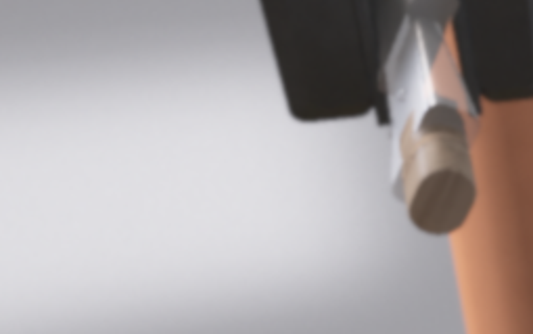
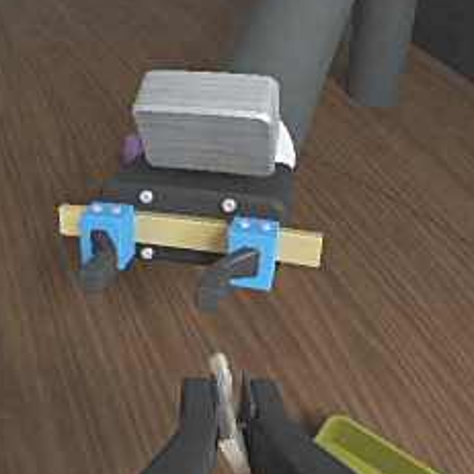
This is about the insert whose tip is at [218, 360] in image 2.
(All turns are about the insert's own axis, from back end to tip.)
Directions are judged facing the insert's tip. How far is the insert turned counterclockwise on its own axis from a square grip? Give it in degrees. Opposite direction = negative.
-29.1
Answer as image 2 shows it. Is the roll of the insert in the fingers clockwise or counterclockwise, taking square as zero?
Counterclockwise
